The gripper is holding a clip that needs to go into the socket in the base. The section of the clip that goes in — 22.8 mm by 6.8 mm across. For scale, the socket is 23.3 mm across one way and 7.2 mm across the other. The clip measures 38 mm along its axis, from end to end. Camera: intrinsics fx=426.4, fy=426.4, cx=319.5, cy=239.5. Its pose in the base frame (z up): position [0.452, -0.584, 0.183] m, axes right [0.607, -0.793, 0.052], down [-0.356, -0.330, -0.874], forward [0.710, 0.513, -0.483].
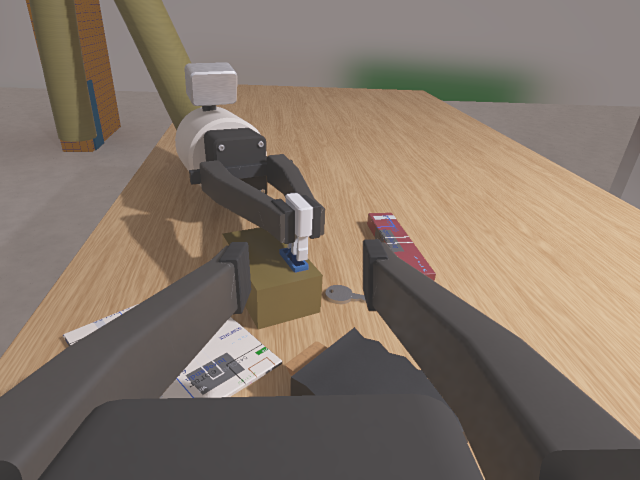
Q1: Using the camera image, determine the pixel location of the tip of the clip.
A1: [297, 253]

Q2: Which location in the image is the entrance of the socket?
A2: [293, 256]

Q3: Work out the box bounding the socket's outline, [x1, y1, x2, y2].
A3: [282, 247, 305, 266]

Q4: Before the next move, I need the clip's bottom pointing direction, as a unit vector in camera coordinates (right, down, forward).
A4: [-0.05, 0.89, 0.45]

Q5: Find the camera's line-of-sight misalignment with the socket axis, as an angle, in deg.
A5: 59

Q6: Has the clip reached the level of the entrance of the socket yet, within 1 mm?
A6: No

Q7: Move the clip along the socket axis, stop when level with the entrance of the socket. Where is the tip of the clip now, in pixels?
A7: [296, 257]

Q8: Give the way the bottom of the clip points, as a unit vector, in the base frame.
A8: [-0.03, -0.02, -1.00]

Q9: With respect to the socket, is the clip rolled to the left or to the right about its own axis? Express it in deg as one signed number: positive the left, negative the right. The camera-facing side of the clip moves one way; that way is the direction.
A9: 3

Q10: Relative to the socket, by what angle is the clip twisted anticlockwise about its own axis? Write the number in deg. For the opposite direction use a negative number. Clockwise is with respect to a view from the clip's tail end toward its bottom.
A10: -3

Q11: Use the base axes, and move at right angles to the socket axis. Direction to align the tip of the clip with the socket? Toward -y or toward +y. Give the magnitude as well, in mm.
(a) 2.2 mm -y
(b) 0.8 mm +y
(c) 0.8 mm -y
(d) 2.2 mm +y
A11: d

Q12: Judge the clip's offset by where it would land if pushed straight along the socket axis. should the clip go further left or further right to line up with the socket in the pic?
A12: further left

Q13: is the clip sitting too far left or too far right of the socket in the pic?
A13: too far right

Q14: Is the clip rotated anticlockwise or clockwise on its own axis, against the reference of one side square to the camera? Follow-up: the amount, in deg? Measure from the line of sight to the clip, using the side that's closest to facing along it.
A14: 21° anticlockwise

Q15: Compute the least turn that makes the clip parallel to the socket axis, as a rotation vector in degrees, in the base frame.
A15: [1, -2, 0]

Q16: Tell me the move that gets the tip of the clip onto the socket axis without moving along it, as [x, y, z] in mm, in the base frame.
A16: [-0.8, 2.2, 0.0]
